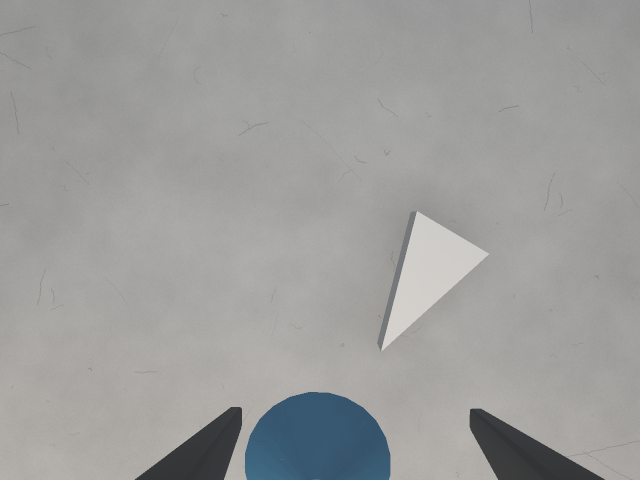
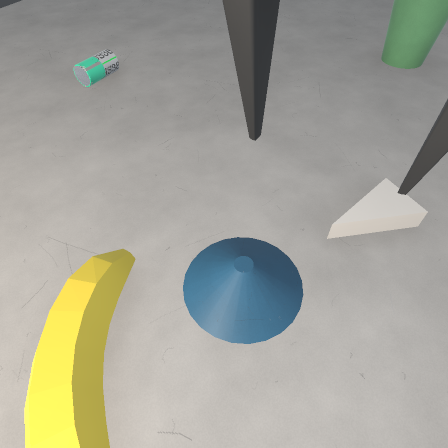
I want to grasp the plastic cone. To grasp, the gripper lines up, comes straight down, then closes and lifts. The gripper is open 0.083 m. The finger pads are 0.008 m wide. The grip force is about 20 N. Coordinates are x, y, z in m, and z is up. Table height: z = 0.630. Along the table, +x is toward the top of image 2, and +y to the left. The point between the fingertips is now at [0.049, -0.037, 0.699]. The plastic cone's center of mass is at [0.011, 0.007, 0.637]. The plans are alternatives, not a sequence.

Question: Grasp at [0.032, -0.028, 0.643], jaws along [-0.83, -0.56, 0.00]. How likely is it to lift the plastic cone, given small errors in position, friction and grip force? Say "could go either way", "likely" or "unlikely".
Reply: unlikely

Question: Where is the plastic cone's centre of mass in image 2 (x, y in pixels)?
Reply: [242, 278]

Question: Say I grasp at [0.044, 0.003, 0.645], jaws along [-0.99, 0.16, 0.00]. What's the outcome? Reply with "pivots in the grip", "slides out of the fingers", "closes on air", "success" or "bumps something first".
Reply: bumps something first
